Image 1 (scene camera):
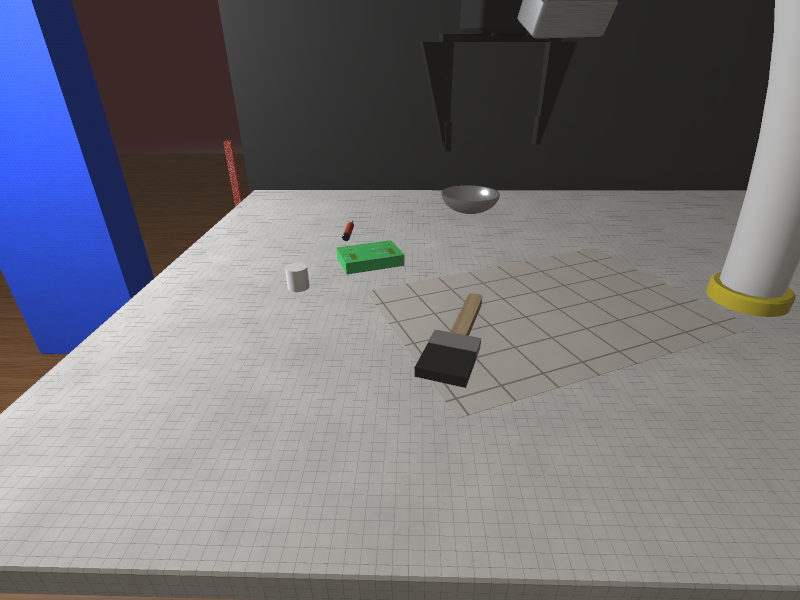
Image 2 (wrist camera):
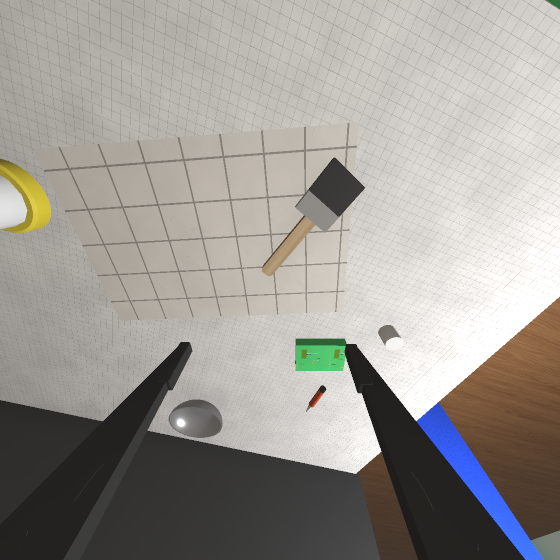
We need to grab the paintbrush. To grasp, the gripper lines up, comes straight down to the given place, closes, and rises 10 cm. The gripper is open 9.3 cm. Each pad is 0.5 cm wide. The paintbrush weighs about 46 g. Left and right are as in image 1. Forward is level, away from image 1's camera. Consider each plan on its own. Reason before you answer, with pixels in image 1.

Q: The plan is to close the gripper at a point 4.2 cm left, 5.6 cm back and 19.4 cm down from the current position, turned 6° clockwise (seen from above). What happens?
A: Open fingertips: (405, 347) and (487, 336)
Their height above the table: 0.6 cm
Way in: clear.
The fingers overlap it by 0.7 cm from their tips.
Width at the pads: 4.5 cm
Once gripped, the pads press on it about 30° from head-on.
Weight: about 46 g
Center of mass: (456, 340), 0.6 cm horizontally from the middle of where it's gripped
The pads can hold that.
Answer: It's held firmly, and lifts cleanly.

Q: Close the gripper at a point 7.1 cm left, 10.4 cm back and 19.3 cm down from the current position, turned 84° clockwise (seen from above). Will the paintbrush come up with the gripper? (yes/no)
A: Open fingertips: (402, 344) and (445, 396)
Their height above the table: 0.7 cm
Way in: clear.
The fingers overlap it by 0.5 cm from their tips.
They meet a corner or a slope.
That's too steep for friction to hold.
Answer: no

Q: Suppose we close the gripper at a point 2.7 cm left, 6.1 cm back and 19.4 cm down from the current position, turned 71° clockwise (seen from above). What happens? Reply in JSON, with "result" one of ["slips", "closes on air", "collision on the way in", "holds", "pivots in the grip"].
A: Open fingertips: (432, 326) and (494, 364)
Their height above the table: 0.7 cm
Way in: clear.
The fingers overlap it by 0.6 cm from their tips.
Width at the pads: 4.4 cm
Once gripped, the pads press on it about 30° from head-on.
Weight: about 46 g
Center of mass: (456, 340), 0.6 cm horizontally from the middle of where it's gripped
The pads can hold that.
Answer: {"result": "holds"}

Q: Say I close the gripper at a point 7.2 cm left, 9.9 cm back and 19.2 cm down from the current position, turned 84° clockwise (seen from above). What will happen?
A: Open fingertips: (401, 341) and (443, 392)
Their height above the table: 0.8 cm
Way in: clear.
The fingers overlap it by 0.4 cm from their tips.
They meet a corner or a slope.
That's too steep for friction to hold.
Answer: It slips out as the fingers close.

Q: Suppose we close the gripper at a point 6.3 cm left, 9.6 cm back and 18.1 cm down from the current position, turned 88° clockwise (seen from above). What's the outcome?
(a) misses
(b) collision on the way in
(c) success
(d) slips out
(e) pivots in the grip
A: Open fingertips: (412, 331) and (451, 382)
Their height above the table: 1.9 cm
Way in: clear.
Between the pads: nothing. They close 0.7 cm short of it.
Answer: a

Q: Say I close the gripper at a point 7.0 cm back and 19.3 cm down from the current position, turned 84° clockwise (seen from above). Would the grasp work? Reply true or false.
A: Open fingertips: (464, 328) and (514, 374)
Their height above the table: 0.7 cm
Way in: a finger hits the paintbrush at (466, 323).
Answer: false
